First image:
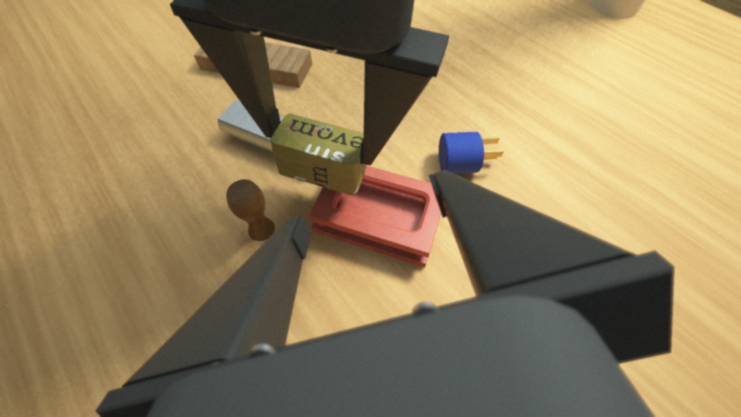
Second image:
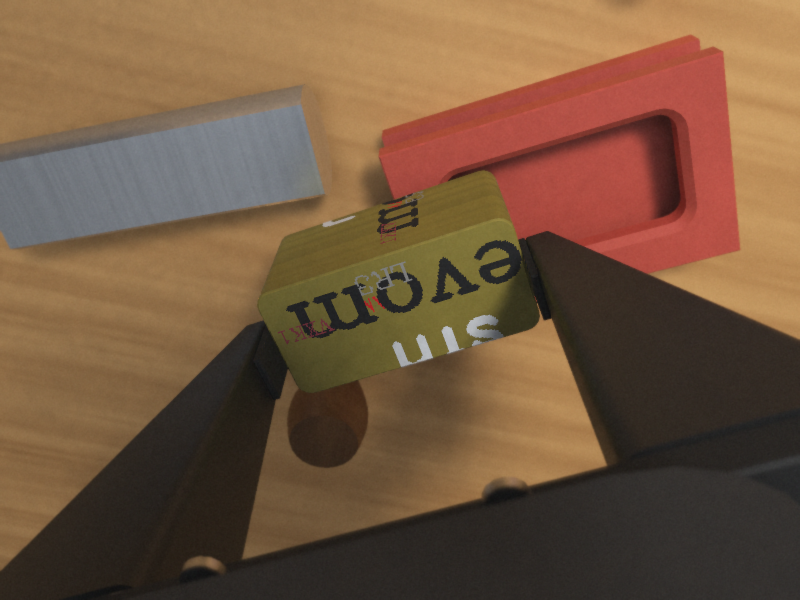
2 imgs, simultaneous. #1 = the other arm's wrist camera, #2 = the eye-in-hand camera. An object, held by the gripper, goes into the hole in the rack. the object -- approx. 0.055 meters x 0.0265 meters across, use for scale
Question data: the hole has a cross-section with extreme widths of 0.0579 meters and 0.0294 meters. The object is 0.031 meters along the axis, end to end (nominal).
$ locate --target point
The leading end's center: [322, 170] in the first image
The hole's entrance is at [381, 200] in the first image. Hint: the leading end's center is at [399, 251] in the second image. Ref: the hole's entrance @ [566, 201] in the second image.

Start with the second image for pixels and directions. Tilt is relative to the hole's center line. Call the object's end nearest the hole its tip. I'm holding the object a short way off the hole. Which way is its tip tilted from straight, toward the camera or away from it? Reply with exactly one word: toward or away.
away
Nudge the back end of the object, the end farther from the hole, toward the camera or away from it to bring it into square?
Away from it
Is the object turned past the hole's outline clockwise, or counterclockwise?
counterclockwise
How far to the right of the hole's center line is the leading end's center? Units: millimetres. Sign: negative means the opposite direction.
-42.9
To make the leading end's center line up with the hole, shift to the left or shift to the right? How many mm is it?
42.9 mm right
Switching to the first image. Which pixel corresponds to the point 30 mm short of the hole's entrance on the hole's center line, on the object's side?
[382, 174]
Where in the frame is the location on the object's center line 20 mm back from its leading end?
[321, 150]
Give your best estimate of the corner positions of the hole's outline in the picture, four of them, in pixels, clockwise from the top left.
[348, 172], [428, 195], [417, 231], [332, 206]
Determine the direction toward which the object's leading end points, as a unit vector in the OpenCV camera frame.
[-0.04, 0.54, 0.84]
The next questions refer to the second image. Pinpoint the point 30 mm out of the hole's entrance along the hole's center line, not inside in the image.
[592, 255]
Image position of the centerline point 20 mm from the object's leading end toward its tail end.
[399, 287]
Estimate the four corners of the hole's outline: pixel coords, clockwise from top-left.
[440, 181], [677, 111], [690, 221], [470, 280]
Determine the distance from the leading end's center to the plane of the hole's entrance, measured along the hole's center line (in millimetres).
10.2
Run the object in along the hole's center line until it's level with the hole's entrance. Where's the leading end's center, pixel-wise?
[400, 233]
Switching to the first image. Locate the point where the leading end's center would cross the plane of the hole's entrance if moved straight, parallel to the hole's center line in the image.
[324, 179]
